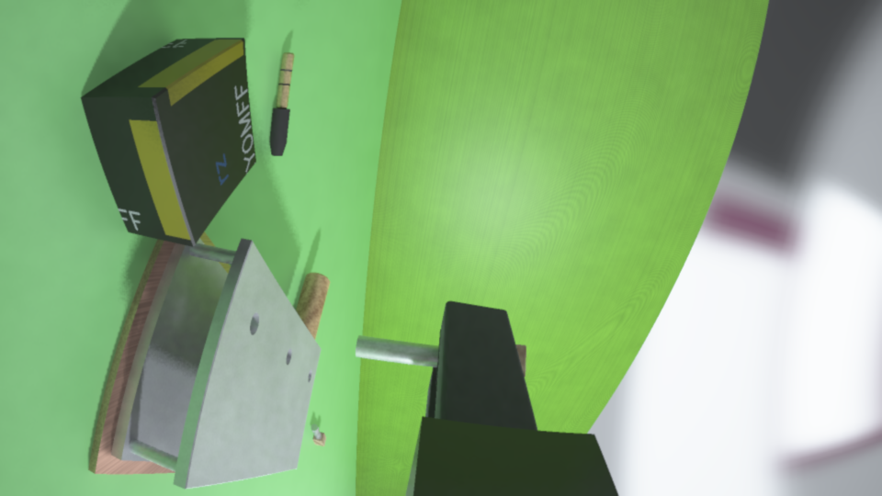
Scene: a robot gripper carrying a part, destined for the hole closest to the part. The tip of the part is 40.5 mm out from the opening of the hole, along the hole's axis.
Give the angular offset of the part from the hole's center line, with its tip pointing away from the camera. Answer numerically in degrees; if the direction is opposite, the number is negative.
2
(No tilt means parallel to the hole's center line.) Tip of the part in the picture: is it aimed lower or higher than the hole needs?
lower
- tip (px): (357, 345)
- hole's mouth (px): (254, 323)
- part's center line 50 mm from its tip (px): (496, 362)
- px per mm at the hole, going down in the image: 2.6
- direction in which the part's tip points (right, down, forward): [-0.99, -0.12, -0.02]
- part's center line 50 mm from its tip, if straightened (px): (495, 367)
